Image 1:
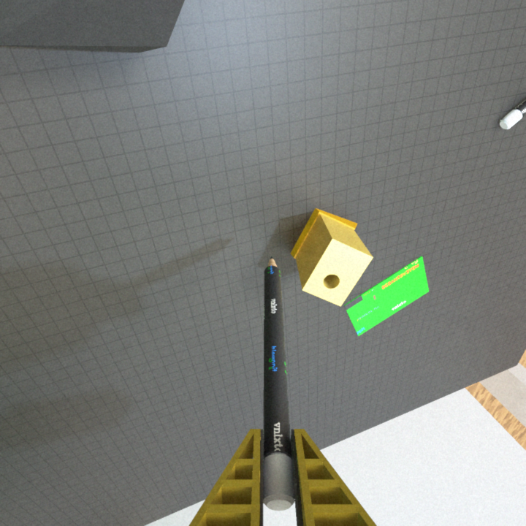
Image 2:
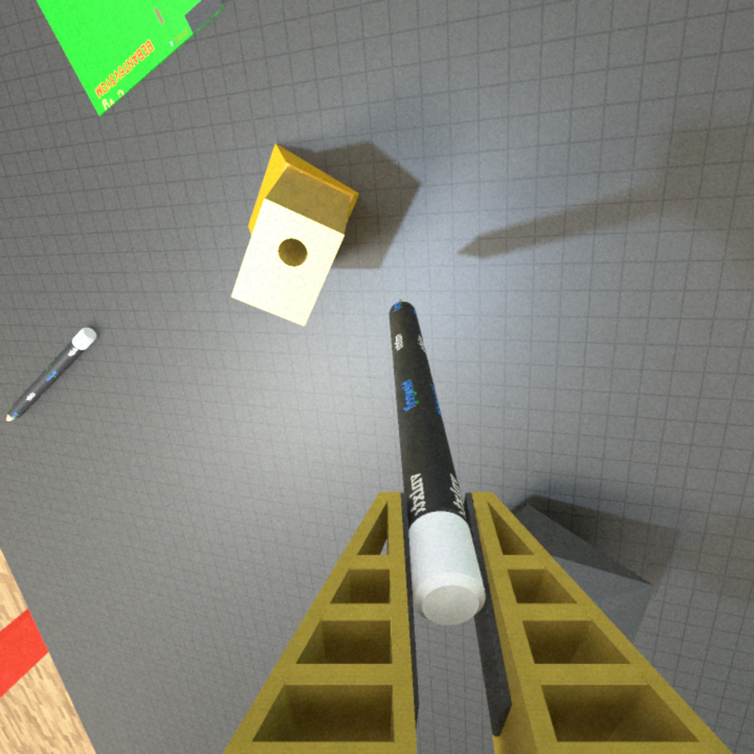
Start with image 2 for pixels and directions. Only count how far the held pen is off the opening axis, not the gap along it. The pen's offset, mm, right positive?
39 mm
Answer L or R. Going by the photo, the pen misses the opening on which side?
R
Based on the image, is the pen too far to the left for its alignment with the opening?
No
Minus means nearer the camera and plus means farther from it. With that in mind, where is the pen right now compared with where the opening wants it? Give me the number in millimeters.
+12 mm
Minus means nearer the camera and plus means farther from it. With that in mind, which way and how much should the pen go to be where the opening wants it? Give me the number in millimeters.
-12 mm
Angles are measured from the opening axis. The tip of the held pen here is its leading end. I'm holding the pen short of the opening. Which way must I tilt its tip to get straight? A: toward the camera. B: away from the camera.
A
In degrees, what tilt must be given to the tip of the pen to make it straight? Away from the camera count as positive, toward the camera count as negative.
-9°
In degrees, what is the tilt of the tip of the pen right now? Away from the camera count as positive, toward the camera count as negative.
+9°
